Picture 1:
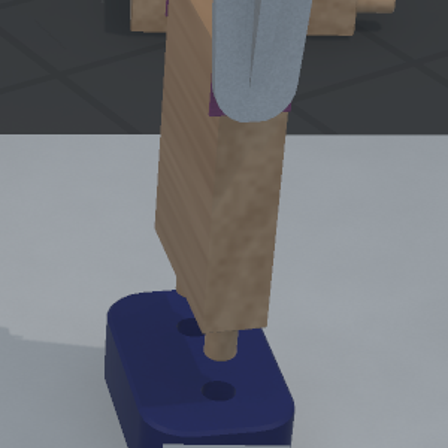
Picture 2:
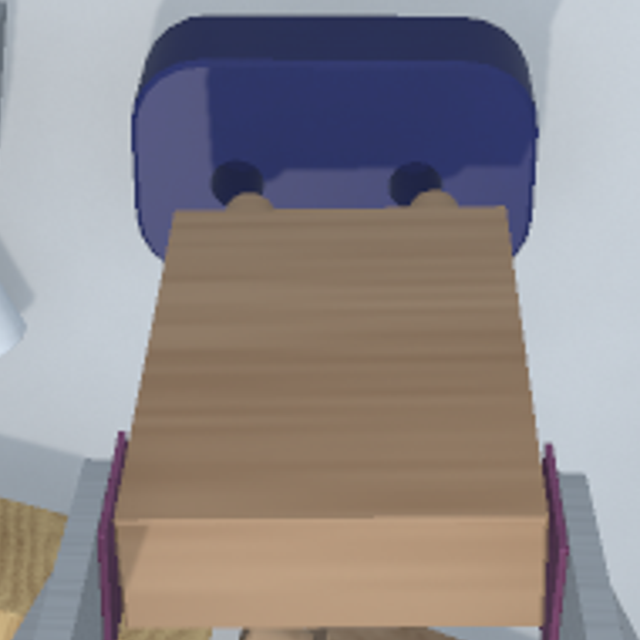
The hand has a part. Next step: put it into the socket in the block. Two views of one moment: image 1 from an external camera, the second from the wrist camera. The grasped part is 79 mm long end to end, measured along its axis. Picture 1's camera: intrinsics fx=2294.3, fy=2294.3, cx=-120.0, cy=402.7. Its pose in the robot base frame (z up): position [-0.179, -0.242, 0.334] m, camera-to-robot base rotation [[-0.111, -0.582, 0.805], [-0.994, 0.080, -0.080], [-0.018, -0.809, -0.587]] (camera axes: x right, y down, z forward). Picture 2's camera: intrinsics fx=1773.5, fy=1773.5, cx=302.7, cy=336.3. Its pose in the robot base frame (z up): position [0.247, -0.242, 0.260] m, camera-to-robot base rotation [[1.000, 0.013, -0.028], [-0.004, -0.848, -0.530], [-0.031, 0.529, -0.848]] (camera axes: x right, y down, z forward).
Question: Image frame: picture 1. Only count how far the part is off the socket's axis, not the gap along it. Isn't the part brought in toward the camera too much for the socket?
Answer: No
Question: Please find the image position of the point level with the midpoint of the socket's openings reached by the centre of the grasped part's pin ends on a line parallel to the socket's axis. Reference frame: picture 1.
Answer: (202, 352)
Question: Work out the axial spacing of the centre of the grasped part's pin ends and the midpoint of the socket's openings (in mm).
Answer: 9
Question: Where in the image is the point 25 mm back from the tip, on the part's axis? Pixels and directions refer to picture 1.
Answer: (212, 228)
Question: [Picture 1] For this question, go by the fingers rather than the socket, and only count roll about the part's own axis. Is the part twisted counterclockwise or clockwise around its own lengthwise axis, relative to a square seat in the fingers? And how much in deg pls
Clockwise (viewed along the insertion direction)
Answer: 2.7° counterclockwise
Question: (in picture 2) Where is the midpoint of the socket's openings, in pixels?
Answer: (326, 185)
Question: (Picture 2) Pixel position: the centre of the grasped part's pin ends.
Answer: (341, 212)
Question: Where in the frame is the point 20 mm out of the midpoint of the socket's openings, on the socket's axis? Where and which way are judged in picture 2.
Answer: (323, 253)
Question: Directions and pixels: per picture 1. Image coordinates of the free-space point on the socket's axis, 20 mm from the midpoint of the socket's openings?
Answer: (211, 285)
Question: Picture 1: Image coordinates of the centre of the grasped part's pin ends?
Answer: (205, 322)
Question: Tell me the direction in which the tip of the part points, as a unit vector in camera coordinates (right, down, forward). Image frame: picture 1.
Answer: [0.02, 0.81, 0.59]
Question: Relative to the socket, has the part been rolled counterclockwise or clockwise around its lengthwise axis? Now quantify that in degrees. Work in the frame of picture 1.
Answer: 1.7° counterclockwise
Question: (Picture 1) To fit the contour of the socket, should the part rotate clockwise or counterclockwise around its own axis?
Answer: Clockwise
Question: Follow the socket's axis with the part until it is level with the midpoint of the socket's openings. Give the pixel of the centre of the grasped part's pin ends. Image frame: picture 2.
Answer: (342, 184)
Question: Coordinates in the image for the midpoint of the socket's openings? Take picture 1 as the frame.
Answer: (205, 358)
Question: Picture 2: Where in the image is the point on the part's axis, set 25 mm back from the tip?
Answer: (339, 304)
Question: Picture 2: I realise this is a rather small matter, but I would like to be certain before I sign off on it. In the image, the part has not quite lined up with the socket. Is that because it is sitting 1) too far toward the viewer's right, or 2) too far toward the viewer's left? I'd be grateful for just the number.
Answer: 1
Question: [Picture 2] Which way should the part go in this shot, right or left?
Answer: It should go left.
